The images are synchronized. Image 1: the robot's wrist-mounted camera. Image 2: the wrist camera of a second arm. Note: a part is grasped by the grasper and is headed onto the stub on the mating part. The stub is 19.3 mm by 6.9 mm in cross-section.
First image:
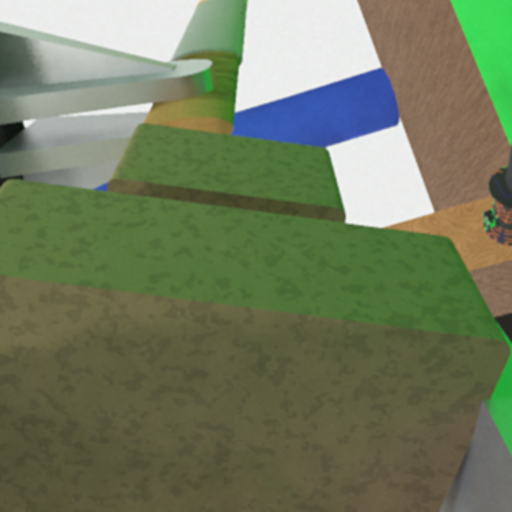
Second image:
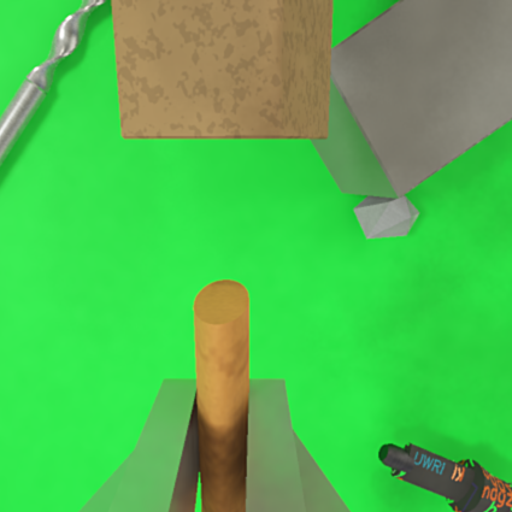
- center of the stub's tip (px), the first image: (184, 134)
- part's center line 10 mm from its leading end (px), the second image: (240, 55)
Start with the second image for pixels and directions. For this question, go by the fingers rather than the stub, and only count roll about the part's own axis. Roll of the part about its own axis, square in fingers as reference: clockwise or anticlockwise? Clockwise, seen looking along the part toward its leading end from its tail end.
clockwise
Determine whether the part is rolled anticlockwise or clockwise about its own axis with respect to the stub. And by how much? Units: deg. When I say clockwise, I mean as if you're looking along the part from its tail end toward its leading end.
clockwise, 17 deg
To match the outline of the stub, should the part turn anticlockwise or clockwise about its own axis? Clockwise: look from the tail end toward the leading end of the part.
anticlockwise
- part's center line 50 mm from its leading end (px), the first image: (199, 453)
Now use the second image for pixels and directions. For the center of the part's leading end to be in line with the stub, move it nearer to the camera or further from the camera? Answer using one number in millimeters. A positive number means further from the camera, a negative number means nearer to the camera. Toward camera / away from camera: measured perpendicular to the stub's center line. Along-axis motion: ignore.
-8.7
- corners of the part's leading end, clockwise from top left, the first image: (136, 121), (331, 147), (309, 244), (129, 221)
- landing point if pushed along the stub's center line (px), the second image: (242, 280)
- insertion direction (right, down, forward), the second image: [0.00, 0.95, 0.30]
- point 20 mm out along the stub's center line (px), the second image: (218, 133)
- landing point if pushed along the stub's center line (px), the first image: (231, 139)
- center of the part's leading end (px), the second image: (240, 139)
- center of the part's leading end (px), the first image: (226, 185)
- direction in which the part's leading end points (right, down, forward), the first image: [0.04, -0.44, 0.90]
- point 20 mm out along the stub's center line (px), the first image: (170, 182)
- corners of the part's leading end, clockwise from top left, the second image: (116, 138), (279, 138), (329, 139), (217, 139)
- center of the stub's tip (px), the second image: (222, 298)
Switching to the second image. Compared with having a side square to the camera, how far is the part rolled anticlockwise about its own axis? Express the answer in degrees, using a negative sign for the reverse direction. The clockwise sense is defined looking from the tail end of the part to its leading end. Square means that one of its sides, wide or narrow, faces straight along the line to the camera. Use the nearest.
-19
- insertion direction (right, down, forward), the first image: [0.04, -0.44, 0.90]
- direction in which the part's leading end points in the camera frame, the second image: [0.00, 0.95, 0.30]
